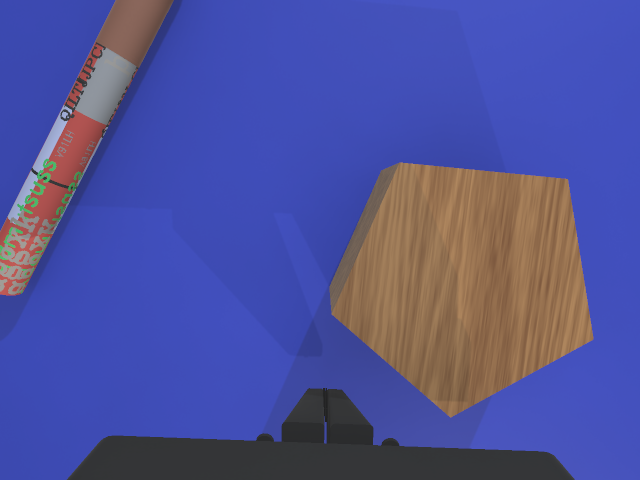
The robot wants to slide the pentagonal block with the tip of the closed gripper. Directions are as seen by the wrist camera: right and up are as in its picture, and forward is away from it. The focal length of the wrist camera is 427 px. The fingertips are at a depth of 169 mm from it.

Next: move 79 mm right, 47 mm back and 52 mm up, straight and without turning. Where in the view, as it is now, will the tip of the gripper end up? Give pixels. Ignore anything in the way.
(604, 271)

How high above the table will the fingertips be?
52 mm

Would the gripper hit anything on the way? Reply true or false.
true
